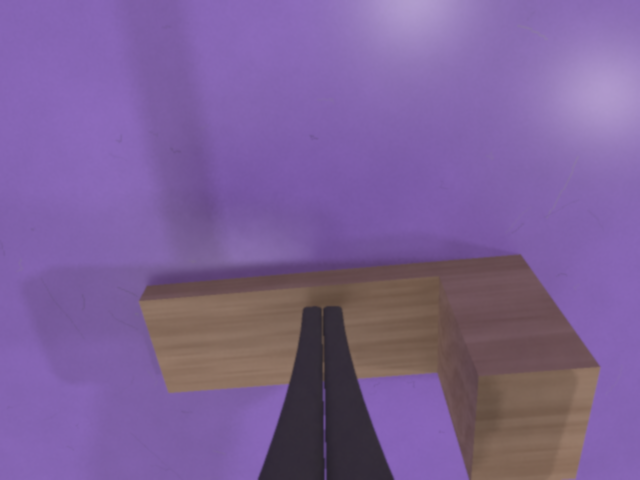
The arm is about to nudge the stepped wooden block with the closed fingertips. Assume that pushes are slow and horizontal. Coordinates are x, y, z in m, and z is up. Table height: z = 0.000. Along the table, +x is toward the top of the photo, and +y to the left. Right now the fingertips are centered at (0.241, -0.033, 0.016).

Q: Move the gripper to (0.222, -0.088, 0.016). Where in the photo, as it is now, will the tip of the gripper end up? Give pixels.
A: (485, 362)

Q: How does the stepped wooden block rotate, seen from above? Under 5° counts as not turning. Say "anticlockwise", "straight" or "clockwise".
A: straight

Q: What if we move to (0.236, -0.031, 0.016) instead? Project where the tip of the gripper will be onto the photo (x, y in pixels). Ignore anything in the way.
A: (315, 329)

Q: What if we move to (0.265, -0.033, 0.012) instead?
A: (322, 244)
